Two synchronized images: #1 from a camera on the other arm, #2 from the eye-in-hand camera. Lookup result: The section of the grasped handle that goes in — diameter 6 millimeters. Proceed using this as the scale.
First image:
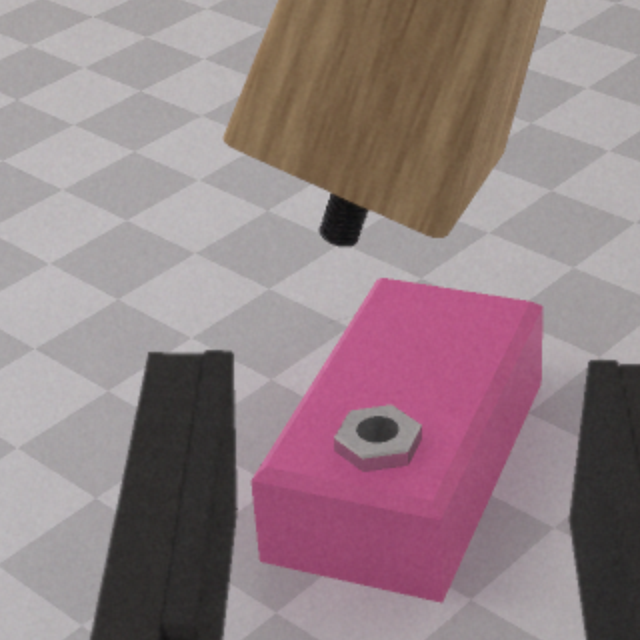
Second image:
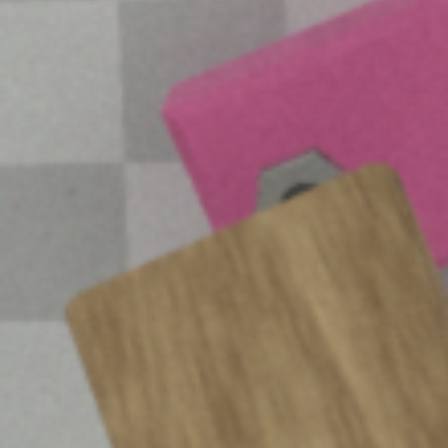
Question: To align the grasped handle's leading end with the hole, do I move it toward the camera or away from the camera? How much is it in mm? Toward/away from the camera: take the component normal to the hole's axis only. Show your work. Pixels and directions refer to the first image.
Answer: The first image: tip at [338, 236], hole at [377, 429]
The second image: tip at [258, 282], hole at [307, 210]
Let g be the gap along the axis, d the offset away from the first image's camera, and s the offset to the right in the first image
s ≈ -4.3 mm
In the first image it looks 28.0 mm out along the axis: 0.78 g + 0.62 d + 0.01 s = 28.0
In the second image it looks 7.5 mm out along the axis: 0.24 g - 0.72 d + 0.65 s = 7.5
Solving: g = 37.4 mm, d = -1.8 mm
Final answer: 1.8 mm away
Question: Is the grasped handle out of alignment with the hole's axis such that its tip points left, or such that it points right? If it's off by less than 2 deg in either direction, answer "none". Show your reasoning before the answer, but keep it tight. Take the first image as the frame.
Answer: Tip at [338, 236]
30 mm back along its center line: [400, 53]
If it were straight, that would be at [326, 44]
The difference has a component of 73.4 px right
At about 7.51 px/mm, that's 73.4 / 7.51 = 9.8 mm
Its back end leans asin(9.8 / 30) = 19° that way, so its tip points left
Final answer: Left
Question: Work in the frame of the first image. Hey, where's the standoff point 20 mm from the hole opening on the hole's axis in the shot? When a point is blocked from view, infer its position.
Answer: [372, 325]
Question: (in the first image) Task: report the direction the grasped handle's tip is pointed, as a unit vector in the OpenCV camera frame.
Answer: [-0.26, 0.77, 0.58]
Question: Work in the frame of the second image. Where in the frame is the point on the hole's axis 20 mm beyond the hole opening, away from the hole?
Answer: [303, 255]
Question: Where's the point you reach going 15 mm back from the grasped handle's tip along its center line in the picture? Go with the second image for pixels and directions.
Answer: [286, 362]
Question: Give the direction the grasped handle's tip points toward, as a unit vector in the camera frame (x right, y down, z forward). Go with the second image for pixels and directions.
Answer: [0.00, -0.46, 0.89]
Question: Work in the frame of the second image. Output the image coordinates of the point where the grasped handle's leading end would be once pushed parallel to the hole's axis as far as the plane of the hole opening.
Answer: [271, 194]
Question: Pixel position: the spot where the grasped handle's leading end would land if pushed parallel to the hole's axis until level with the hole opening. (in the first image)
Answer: [350, 437]
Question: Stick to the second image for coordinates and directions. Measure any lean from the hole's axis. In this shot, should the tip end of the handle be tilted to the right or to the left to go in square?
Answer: It should be tilted to the right.
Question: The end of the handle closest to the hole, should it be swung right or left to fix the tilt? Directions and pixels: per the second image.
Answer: It should be swung right.
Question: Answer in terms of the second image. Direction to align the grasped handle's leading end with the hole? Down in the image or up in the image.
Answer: Down
